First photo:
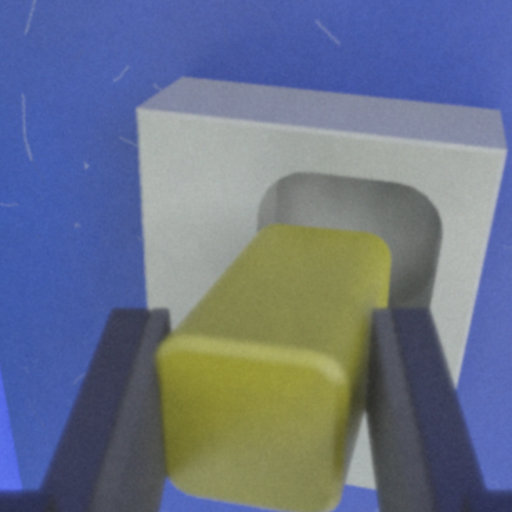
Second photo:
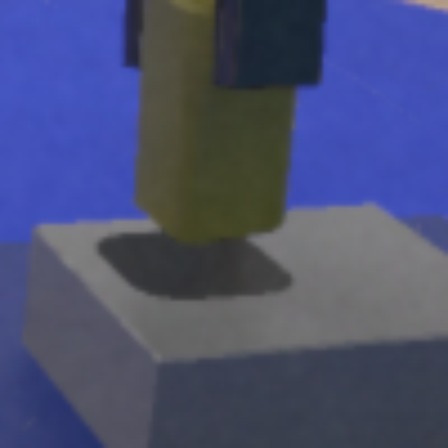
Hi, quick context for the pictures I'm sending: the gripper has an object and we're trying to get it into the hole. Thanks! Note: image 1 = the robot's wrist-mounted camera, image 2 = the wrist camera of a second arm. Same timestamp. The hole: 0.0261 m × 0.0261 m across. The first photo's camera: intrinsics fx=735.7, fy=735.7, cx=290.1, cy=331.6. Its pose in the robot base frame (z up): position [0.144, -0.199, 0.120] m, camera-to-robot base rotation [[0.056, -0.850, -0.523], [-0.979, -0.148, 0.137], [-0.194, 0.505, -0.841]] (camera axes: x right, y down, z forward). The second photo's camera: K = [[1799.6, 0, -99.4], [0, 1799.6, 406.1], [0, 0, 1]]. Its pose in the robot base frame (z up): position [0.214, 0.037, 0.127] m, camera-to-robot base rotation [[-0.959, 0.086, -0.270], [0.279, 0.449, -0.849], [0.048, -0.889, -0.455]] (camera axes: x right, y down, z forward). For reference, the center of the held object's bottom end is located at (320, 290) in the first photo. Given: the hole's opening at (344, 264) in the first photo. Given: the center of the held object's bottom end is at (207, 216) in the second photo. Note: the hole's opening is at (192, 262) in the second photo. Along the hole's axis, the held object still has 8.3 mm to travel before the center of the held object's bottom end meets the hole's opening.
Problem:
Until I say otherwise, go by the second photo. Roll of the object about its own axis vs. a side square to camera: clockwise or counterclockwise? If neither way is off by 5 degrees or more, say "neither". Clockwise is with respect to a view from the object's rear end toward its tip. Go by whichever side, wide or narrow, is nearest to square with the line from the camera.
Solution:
counterclockwise
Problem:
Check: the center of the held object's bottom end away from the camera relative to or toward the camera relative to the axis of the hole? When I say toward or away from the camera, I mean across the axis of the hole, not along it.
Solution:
toward
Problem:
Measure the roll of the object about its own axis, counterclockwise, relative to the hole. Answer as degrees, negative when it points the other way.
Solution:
+3
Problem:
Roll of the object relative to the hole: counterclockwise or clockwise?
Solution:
counterclockwise
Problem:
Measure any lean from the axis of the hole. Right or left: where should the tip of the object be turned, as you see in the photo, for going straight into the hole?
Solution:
left
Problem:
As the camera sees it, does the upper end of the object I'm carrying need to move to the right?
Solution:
Yes
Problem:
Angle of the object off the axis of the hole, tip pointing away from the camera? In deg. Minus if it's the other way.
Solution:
+4
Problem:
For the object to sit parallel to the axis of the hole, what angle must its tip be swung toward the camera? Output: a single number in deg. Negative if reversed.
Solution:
+4
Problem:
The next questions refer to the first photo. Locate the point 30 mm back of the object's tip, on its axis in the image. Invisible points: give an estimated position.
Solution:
(261, 405)
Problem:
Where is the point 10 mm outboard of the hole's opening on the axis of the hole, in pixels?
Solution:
(334, 296)
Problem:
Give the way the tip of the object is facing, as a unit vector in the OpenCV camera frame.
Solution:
[0.23, -0.43, 0.87]
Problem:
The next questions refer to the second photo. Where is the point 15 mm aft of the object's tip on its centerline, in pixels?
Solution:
(214, 121)
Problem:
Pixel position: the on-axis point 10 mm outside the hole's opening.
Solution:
(200, 200)
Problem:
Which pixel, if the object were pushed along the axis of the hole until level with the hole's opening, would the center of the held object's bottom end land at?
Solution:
(200, 268)
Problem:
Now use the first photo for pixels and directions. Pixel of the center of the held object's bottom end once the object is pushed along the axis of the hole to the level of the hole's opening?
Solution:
(329, 264)
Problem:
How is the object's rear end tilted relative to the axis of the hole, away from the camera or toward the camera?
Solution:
toward
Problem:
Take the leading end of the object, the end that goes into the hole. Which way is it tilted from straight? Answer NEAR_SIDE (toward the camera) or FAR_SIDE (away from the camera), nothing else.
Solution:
FAR_SIDE
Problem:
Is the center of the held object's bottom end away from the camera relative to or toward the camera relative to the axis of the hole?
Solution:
away
